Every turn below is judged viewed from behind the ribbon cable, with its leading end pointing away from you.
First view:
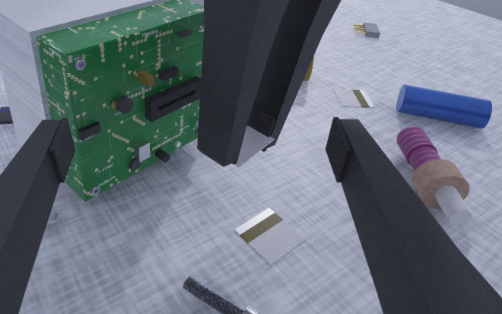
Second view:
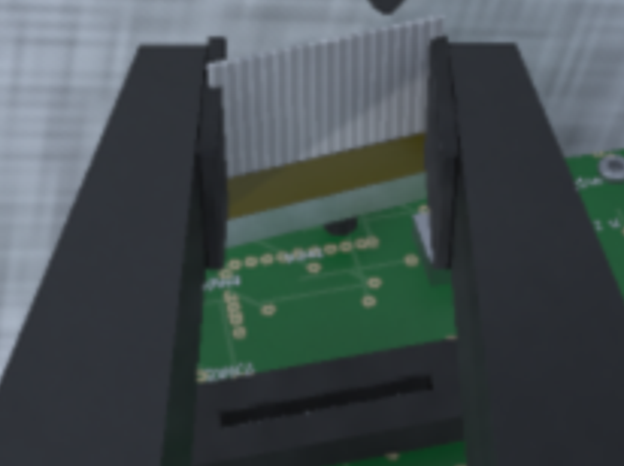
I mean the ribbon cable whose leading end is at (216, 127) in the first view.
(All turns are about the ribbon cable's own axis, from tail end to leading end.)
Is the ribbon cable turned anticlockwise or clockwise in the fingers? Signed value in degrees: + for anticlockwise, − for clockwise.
19
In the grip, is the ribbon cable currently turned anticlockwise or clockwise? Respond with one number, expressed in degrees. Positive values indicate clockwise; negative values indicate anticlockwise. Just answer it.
-19
